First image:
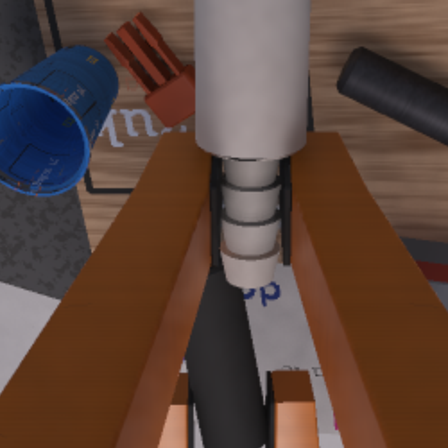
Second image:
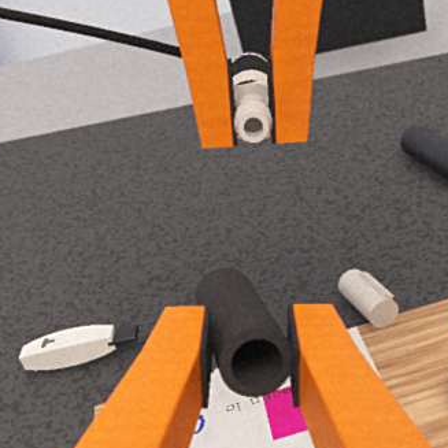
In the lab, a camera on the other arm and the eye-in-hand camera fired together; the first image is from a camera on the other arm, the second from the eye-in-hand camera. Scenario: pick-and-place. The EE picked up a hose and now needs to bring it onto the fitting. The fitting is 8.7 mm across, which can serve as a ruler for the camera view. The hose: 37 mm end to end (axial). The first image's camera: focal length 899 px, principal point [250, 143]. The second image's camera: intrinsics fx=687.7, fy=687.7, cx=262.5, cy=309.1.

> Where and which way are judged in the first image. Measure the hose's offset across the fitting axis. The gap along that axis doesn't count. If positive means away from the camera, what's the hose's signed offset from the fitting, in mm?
+34.0 mm

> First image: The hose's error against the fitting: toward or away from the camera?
Away

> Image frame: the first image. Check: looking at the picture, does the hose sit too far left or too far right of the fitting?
Too far left

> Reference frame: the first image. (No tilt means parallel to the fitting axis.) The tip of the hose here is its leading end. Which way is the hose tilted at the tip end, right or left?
Left

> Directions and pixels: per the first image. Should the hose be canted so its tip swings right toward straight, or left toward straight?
Right

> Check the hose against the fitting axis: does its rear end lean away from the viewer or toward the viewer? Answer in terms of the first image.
Toward

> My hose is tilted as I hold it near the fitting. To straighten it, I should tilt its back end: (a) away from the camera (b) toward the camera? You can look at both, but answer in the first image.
a
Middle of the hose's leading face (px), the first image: [201, 261]
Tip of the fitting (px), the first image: [249, 277]
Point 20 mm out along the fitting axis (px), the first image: [248, 395]
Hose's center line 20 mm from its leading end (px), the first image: [220, 359]
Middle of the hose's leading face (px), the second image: [224, 296]
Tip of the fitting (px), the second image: [253, 127]
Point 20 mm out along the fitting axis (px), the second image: [254, 146]
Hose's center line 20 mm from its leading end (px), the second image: [239, 327]
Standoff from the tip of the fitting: 14.6 mm
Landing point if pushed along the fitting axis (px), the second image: [226, 271]
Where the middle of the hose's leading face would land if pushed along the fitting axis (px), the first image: [200, 188]

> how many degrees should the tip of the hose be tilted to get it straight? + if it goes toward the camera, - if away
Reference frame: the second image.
+6°

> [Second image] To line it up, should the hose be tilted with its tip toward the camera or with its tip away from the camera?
Tilt it 6° with its tip toward the camera.
